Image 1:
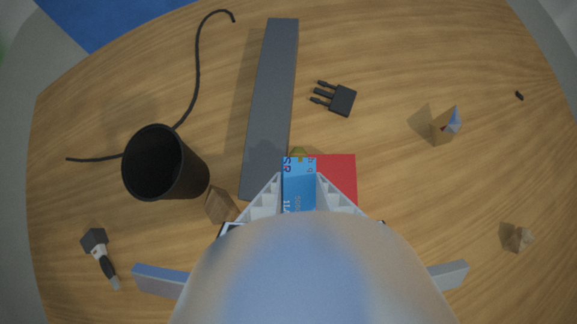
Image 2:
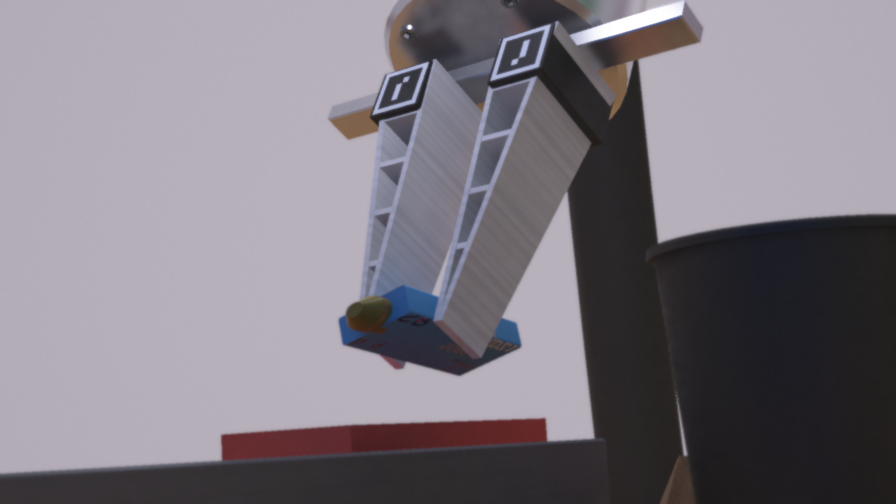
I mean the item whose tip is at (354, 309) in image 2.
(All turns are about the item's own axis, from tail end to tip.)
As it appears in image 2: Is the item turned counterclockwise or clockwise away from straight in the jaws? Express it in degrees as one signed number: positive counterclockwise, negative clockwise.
15
